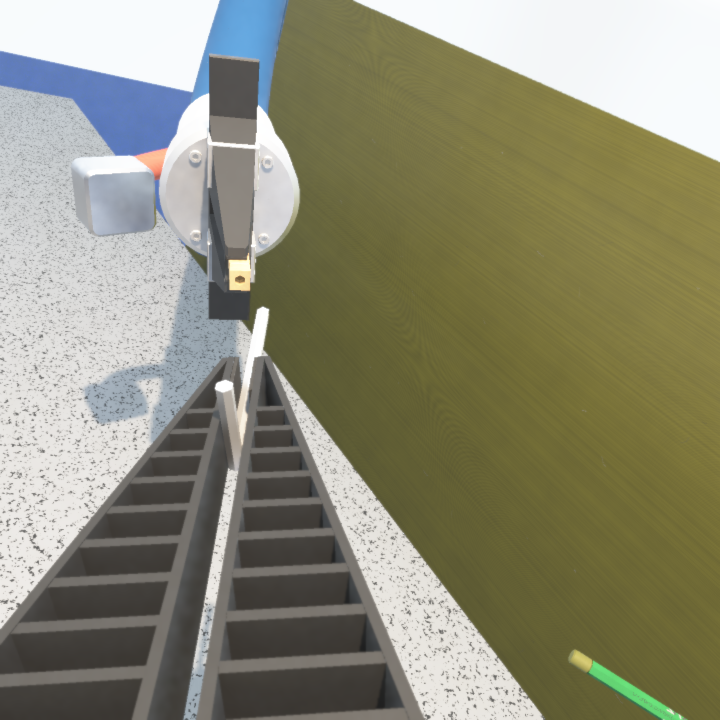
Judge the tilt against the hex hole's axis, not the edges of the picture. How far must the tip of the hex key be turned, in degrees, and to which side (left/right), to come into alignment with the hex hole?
9.8 degrees, left

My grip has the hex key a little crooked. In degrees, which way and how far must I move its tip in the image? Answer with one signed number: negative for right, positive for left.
9.8°

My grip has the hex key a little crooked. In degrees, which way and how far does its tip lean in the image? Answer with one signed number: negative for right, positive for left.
-9.8°

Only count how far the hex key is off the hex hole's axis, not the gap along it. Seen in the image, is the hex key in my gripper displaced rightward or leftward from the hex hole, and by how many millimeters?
Rightward, 5.8 mm

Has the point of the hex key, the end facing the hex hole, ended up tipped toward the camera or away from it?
Toward the camera

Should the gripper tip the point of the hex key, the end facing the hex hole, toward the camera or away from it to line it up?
Away from it

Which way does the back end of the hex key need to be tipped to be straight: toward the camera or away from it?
The back end needs to be tipped toward the camera.

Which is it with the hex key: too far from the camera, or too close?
Too close to the camera, 3.1 mm.
